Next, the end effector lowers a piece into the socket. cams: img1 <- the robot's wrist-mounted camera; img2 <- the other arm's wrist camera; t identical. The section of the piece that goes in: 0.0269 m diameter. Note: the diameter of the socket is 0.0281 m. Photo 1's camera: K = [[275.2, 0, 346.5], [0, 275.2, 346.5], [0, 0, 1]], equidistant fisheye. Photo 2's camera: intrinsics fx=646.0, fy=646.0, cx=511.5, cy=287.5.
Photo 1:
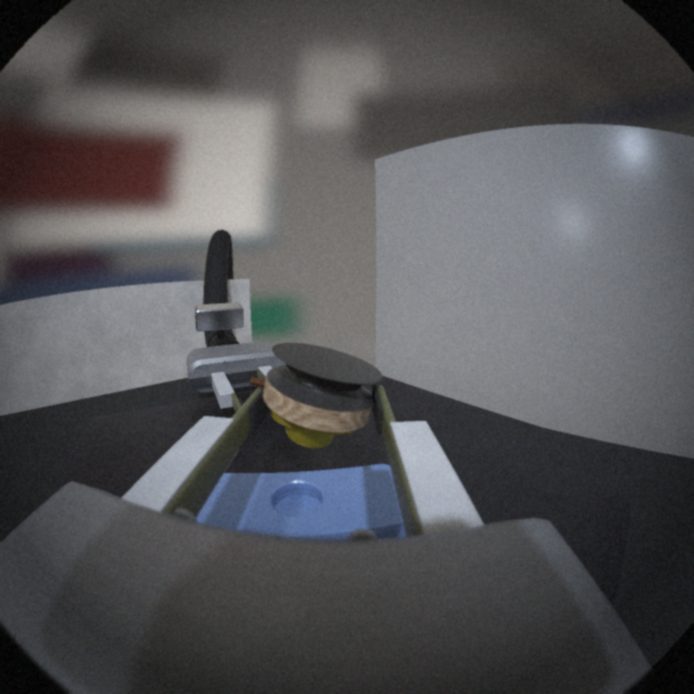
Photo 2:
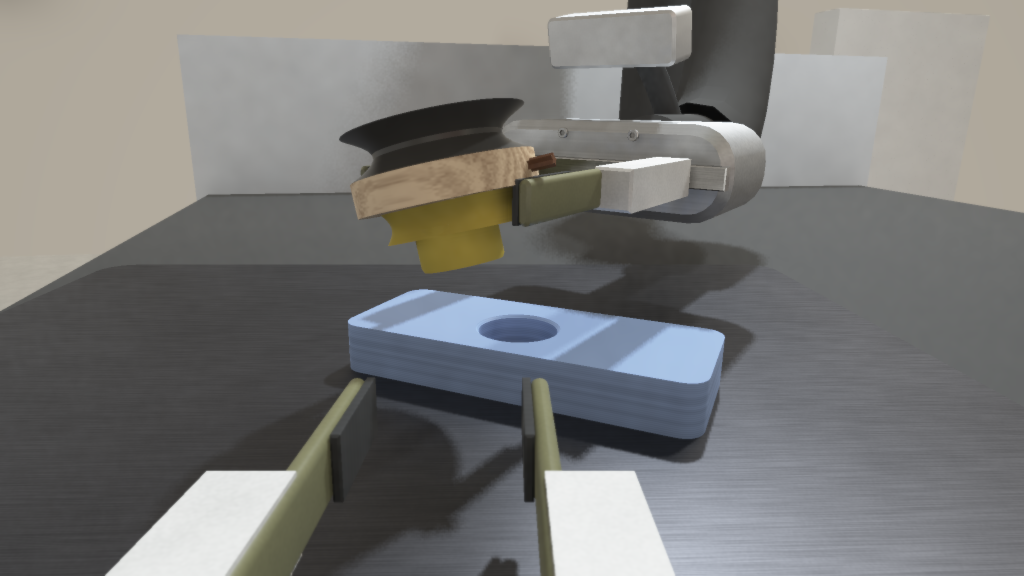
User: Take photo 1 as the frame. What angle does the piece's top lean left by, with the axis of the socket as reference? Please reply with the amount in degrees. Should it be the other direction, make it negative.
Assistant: -15
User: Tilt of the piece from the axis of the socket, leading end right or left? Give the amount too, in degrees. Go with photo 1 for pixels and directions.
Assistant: Left, 15 deg
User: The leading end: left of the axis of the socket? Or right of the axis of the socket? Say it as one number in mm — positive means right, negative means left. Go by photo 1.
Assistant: +10
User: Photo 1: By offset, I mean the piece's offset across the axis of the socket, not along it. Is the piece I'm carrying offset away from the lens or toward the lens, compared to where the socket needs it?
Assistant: It's offset away from the lens.
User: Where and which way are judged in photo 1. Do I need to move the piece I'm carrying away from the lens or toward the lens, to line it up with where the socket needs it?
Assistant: I need to move it toward the lens.
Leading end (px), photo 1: (308,434)
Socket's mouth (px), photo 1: (296,497)
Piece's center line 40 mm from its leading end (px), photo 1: (325,369)
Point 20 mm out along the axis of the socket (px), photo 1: (293,468)
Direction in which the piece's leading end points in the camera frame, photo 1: [-0.26, 0.95, 0.19]
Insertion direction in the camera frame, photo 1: [0.00, 0.98, 0.20]
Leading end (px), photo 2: (464,264)
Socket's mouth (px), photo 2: (517,327)
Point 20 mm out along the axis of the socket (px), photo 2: (518,273)
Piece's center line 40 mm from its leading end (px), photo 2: (436,139)
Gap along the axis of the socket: 27 mm
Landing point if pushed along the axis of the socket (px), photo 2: (464,343)
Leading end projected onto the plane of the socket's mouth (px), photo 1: (311,472)
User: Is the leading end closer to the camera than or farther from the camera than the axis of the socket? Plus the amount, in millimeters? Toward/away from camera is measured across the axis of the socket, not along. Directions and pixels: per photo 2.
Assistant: Closer, 16 mm
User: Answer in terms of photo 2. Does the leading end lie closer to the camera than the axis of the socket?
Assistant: Yes
